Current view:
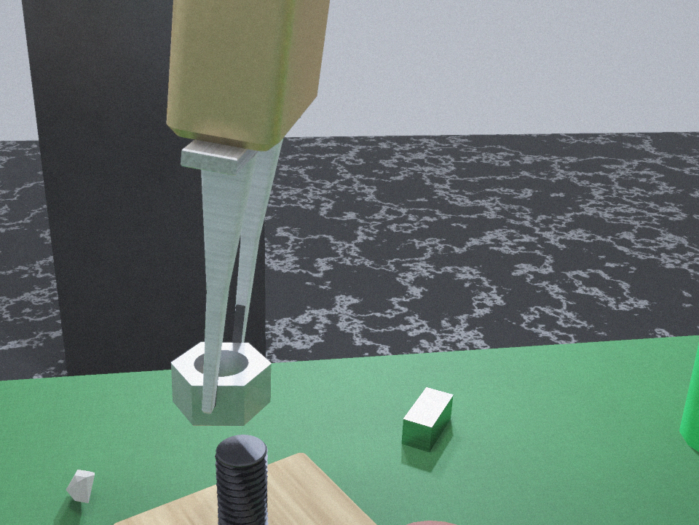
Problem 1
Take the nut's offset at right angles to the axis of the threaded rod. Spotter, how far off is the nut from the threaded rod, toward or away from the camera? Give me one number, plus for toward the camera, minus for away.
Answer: -12.9 mm
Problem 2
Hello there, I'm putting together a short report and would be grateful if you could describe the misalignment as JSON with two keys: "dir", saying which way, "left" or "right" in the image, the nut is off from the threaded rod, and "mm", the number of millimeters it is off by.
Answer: {"dir": "left", "mm": 8.2}
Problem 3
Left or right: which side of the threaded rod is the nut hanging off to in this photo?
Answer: left
